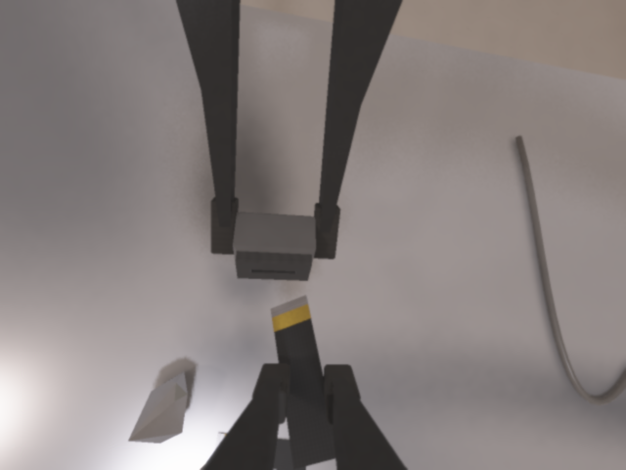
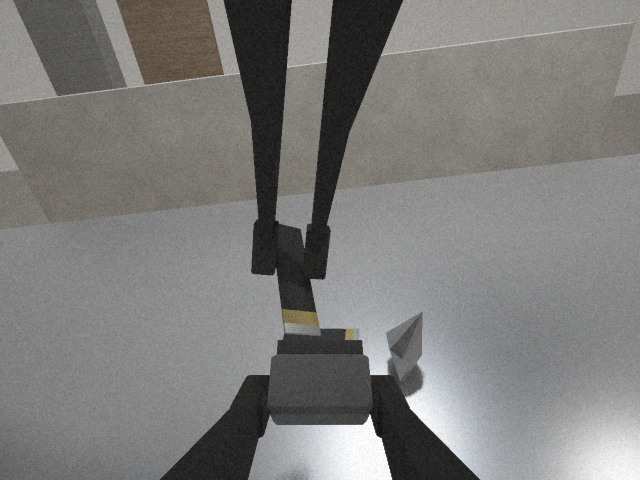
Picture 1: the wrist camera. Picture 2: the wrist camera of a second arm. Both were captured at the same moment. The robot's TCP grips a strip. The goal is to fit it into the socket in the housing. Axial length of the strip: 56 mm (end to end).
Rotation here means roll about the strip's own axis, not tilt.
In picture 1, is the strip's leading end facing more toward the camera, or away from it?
Away

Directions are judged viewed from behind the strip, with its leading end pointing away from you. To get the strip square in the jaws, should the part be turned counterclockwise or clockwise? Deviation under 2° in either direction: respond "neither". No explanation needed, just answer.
Clockwise

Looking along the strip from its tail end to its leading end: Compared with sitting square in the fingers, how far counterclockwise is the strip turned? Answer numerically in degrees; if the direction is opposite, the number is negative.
+26

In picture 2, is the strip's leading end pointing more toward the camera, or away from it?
Toward
